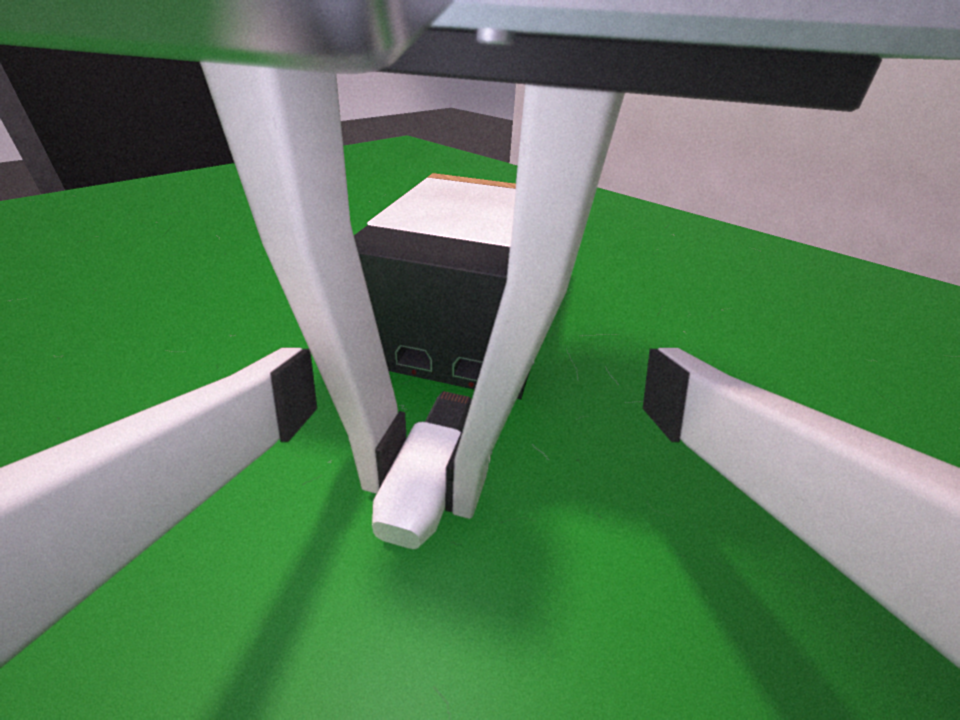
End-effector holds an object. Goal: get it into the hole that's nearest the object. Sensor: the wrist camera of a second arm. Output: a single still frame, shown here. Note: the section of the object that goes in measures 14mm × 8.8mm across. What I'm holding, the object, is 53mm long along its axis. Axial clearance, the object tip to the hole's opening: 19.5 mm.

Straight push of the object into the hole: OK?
Yes. It's lined up and straight, so push it straight in.
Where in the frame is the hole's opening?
[471, 369]
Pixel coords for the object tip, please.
[456, 402]
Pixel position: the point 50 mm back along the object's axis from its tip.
[400, 525]
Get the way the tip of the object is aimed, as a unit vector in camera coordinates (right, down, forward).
[0.26, -0.58, 0.77]
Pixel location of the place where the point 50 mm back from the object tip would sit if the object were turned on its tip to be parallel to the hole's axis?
[399, 524]
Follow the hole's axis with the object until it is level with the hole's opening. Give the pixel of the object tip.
[471, 369]
